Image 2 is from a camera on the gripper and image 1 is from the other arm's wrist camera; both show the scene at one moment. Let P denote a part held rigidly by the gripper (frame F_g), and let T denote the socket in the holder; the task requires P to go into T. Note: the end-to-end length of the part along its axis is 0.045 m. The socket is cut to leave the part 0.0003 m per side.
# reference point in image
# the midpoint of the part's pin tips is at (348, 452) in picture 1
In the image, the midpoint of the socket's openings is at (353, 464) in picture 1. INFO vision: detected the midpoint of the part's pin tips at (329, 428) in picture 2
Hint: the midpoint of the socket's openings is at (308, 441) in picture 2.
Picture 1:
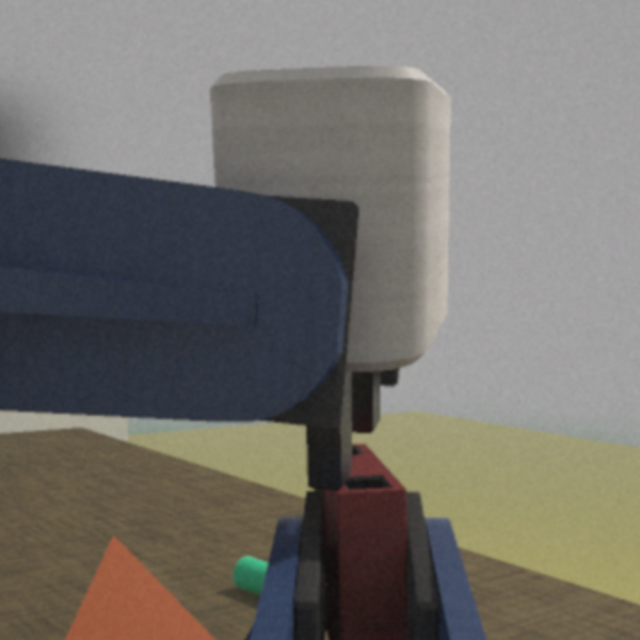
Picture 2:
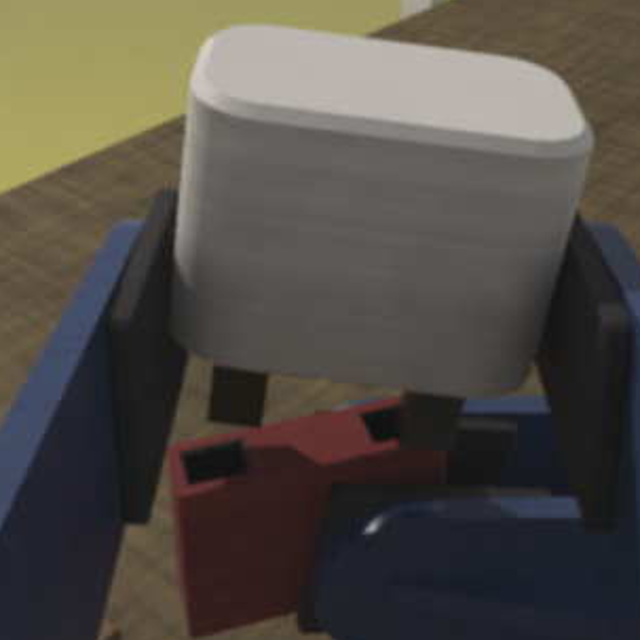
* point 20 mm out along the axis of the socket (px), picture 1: (349, 312)
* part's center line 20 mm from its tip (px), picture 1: (346, 297)
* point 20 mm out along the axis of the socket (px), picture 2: (306, 302)
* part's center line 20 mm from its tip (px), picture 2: (354, 285)
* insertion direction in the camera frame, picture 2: [0.01, 0.90, 0.44]
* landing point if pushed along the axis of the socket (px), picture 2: (329, 442)
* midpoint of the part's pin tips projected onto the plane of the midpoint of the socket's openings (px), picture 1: (348, 468)
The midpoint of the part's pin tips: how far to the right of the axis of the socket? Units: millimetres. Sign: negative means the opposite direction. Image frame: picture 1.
-1
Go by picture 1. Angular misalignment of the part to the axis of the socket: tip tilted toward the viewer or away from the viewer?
away
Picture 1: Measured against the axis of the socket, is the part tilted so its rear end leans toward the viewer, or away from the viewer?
toward
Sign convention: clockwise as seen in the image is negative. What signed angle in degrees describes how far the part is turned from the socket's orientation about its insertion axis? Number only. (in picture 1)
-19
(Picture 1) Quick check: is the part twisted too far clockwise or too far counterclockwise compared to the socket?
clockwise
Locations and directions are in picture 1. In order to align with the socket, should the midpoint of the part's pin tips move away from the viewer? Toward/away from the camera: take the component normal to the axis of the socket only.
yes
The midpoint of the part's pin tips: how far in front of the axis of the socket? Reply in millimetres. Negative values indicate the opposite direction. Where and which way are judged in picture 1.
2
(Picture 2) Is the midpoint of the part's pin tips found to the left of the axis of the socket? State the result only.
no
